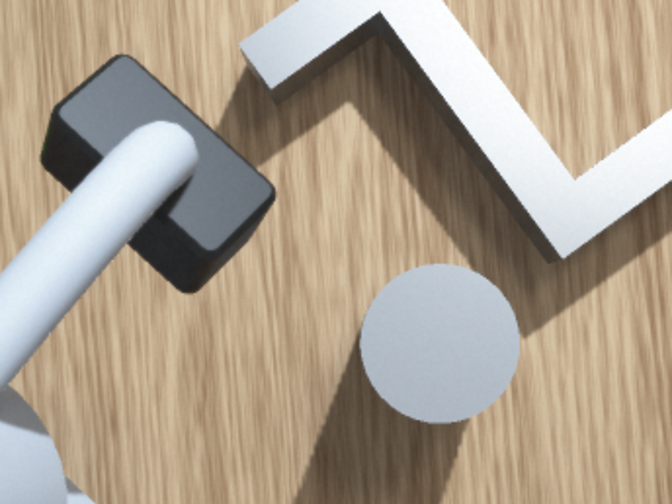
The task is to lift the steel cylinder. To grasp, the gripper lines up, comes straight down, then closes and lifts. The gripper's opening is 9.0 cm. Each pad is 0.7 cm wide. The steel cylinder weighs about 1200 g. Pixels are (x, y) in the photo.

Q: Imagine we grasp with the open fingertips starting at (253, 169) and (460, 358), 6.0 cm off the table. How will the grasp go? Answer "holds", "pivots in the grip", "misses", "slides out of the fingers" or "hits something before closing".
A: hits something before closing
